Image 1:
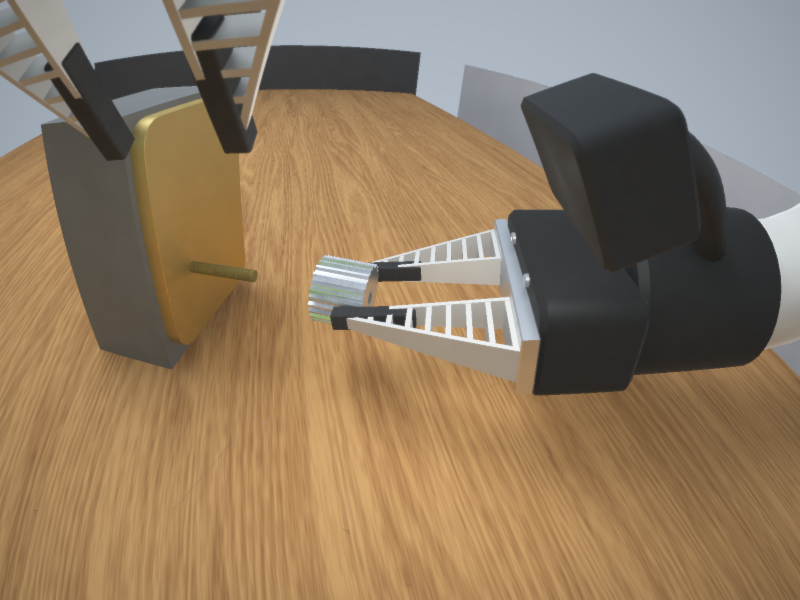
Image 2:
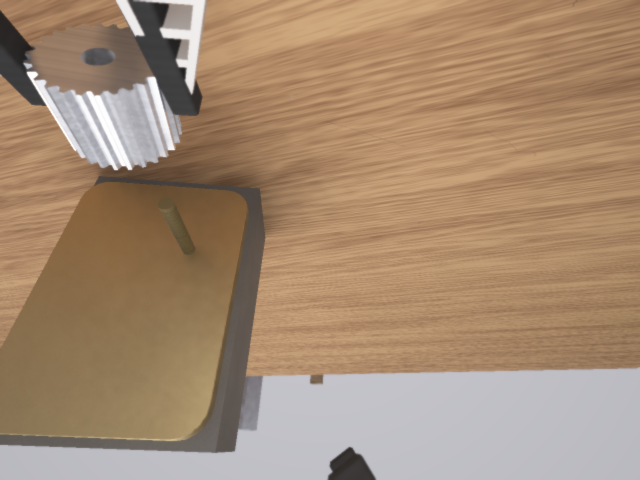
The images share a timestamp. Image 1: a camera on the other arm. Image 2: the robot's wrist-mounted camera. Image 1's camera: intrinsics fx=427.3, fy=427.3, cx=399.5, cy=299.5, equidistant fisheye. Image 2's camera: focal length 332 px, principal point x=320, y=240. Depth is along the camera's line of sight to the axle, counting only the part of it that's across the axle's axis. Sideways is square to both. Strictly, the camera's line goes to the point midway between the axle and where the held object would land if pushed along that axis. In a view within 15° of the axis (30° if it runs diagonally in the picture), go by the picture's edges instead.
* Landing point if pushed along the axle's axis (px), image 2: x=162, y=198
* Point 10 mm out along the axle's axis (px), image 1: x=276, y=279
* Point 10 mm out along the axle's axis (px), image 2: x=156, y=184
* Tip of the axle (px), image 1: x=255, y=276
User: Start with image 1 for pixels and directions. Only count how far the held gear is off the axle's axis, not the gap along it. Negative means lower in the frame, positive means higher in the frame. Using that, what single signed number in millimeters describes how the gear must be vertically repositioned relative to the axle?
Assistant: +1 mm
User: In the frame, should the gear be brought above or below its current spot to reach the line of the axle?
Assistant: Above
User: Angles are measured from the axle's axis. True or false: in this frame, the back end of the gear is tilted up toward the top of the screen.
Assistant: False
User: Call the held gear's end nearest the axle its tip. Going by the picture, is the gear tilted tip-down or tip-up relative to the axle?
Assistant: tip-up
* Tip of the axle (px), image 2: x=165, y=203
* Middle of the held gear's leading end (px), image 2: x=129, y=132
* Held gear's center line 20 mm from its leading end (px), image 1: x=366, y=297
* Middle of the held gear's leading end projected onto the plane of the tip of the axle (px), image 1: x=256, y=278
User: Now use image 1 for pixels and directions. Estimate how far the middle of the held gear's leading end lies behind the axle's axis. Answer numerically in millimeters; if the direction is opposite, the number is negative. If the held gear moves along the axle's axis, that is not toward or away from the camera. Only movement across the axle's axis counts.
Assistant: 3
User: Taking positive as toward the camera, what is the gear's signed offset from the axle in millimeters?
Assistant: -3 mm
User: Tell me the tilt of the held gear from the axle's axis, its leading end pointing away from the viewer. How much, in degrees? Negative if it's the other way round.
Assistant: 4
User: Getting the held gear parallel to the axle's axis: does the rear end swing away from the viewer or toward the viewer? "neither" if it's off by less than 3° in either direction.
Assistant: Away
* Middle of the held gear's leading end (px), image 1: x=320, y=287
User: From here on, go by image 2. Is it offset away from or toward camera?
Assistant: Away
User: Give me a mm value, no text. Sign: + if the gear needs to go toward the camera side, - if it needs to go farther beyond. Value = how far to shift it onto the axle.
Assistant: 3
